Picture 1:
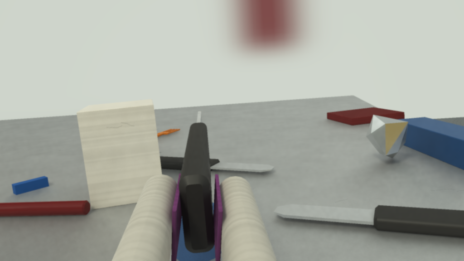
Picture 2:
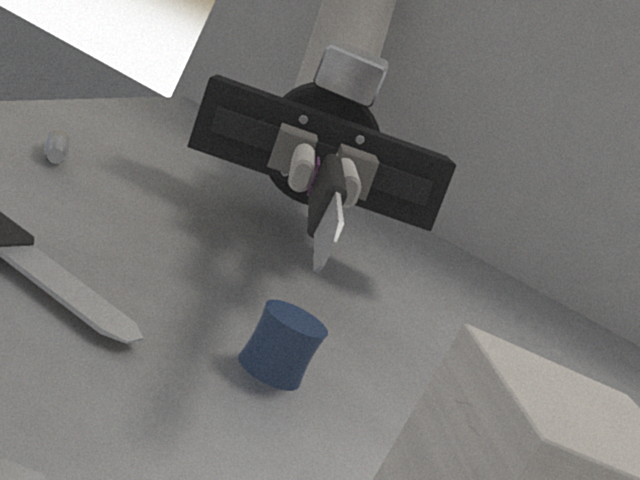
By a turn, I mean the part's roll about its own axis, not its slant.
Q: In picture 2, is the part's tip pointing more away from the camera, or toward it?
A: Toward
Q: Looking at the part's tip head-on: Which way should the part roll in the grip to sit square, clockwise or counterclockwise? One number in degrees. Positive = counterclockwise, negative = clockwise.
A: 7
